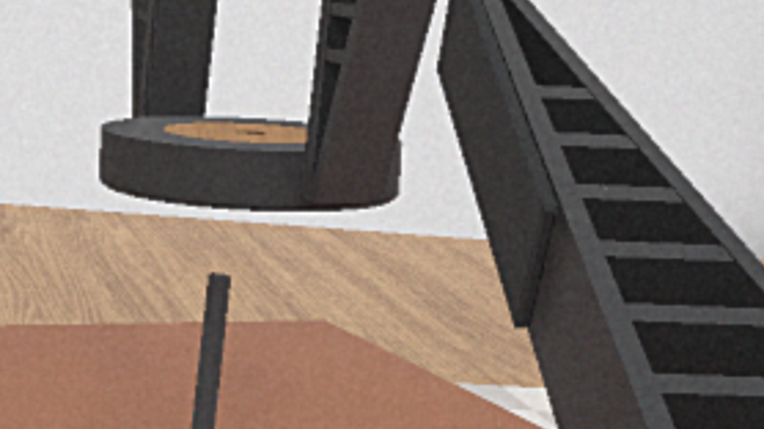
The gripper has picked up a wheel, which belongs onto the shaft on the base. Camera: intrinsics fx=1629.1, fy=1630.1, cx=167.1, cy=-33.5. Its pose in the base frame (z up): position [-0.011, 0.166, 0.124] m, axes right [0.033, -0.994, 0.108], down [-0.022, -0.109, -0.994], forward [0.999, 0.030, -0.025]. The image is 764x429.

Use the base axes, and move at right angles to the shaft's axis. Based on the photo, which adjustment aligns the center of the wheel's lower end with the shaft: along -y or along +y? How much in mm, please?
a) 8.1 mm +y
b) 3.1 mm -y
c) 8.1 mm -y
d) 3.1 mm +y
d
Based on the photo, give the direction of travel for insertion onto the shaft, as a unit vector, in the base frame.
[0.00, 0.00, -1.00]
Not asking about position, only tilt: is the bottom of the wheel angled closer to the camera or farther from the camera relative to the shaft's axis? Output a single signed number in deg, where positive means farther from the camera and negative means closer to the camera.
-1
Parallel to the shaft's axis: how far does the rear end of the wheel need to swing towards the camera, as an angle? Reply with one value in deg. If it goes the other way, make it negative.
+1
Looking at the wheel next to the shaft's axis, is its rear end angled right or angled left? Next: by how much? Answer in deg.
left, 4 degrees
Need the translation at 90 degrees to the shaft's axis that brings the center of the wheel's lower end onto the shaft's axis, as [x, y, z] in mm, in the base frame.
[-1.9, 3.1, 0.0]
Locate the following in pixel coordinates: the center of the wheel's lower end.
(248, 188)
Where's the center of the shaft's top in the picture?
(219, 275)
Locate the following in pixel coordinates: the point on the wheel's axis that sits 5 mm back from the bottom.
(249, 157)
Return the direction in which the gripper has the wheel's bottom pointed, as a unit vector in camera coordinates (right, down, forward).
[-0.05, 1.00, 0.01]
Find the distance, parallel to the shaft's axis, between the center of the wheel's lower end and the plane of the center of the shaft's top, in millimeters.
14.2 mm
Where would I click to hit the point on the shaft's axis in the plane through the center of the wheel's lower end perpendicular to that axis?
(229, 188)
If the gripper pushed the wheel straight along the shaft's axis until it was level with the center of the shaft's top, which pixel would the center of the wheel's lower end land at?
(238, 275)
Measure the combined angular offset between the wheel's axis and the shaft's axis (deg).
4 degrees
